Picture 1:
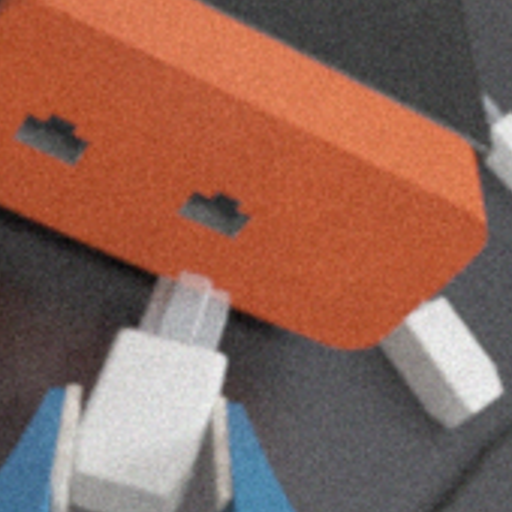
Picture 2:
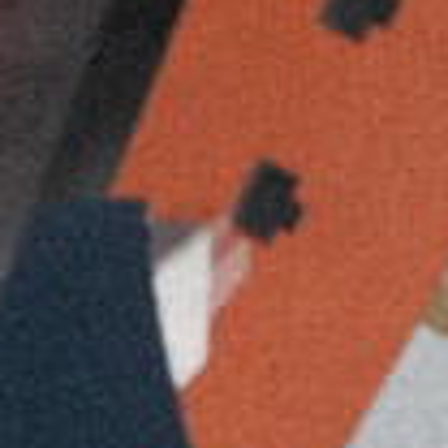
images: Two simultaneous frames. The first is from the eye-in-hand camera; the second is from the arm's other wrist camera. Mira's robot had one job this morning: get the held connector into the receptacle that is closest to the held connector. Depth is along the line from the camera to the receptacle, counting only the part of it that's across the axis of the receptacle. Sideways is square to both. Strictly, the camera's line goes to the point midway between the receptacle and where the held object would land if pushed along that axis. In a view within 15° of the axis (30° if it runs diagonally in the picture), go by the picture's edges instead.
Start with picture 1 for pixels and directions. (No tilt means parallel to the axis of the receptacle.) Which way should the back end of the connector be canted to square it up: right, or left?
It should be canted right.
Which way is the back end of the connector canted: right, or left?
It's canted left.
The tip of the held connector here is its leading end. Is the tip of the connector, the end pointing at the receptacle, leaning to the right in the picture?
Yes
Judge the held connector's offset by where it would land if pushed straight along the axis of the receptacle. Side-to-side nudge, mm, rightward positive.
2.0 mm
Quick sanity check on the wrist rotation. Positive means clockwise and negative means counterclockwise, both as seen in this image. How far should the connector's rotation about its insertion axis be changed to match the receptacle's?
23°
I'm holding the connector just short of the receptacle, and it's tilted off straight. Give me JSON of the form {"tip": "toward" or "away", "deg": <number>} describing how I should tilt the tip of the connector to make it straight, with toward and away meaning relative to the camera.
{"tip": "toward", "deg": 4}
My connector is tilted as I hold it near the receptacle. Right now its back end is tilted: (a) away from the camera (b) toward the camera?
b
